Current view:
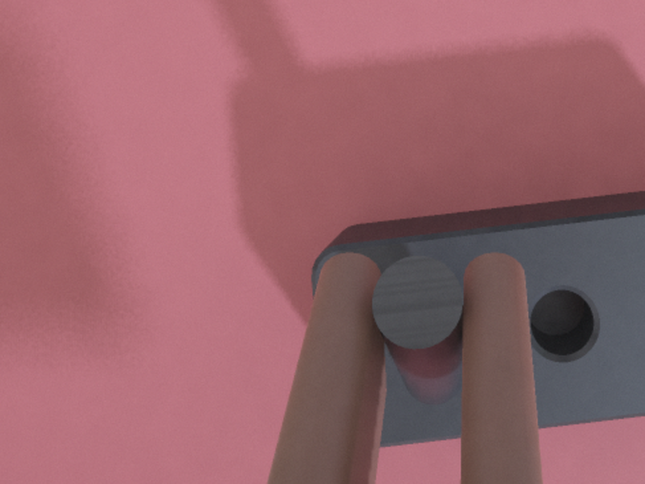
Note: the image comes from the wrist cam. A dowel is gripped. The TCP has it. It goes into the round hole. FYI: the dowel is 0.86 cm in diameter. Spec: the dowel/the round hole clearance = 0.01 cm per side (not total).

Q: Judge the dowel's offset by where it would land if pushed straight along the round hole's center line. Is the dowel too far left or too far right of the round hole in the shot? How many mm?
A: Left, 17.7 mm
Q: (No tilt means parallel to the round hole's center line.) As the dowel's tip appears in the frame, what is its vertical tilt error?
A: Tip tilted down
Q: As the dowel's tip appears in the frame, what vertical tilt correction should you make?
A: Tip tilted up
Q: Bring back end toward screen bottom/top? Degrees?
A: Toward screen bottom, 25°
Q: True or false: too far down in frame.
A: True
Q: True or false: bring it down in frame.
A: False
